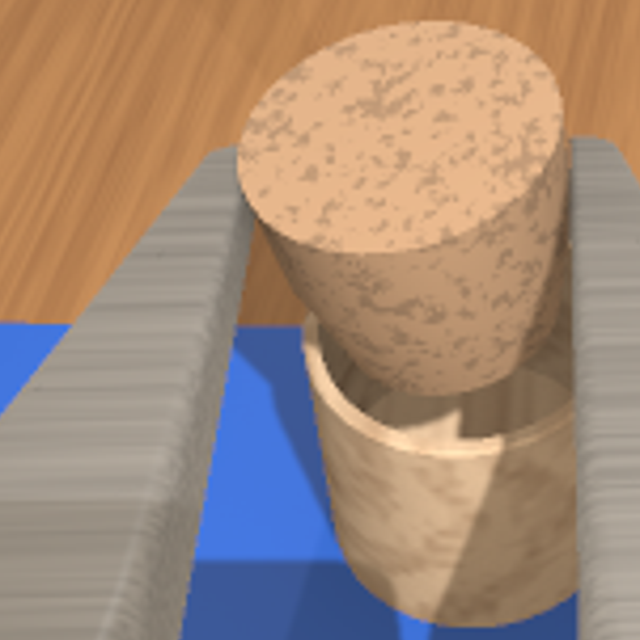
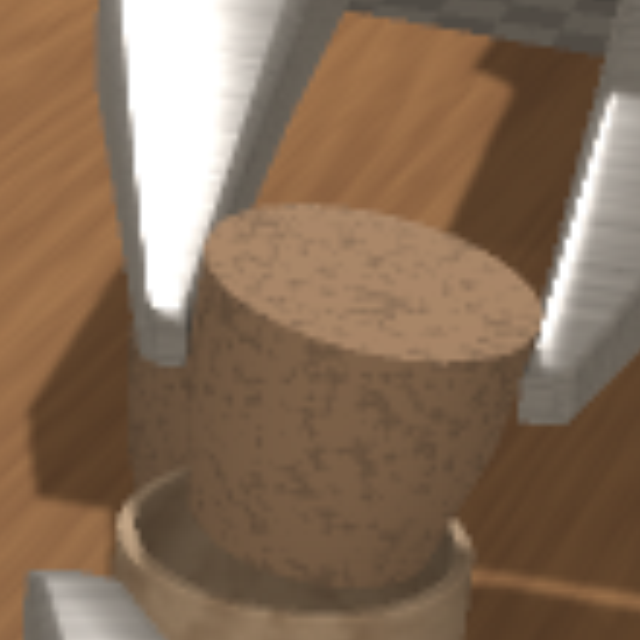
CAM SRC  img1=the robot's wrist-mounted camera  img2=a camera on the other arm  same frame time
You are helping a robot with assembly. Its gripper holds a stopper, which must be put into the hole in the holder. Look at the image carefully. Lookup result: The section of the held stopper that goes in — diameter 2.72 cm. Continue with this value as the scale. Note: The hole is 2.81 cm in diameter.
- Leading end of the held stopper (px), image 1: (451, 306)
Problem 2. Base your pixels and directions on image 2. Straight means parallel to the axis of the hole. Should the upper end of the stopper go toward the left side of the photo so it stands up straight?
Yes
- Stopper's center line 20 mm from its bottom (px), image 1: (408, 162)
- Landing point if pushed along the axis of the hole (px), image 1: (451, 316)
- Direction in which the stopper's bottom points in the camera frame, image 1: [0.13, 0.73, 0.67]
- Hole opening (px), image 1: (464, 321)
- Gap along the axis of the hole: 2 mm
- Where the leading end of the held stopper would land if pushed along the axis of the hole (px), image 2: (307, 539)
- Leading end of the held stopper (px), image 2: (309, 523)
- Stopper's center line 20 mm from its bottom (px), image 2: (362, 322)
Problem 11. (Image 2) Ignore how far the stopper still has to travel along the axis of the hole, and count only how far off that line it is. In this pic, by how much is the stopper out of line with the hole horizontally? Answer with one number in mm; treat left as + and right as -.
-1 mm
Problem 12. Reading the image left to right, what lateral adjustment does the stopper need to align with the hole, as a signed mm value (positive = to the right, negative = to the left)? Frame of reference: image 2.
-1 mm
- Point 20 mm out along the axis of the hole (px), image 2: (316, 327)
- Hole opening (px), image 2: (294, 533)
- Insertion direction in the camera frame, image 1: [0.00, 0.74, 0.68]
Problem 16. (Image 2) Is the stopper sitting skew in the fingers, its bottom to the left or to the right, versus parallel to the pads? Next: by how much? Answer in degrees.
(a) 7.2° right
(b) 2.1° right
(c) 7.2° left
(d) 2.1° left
c
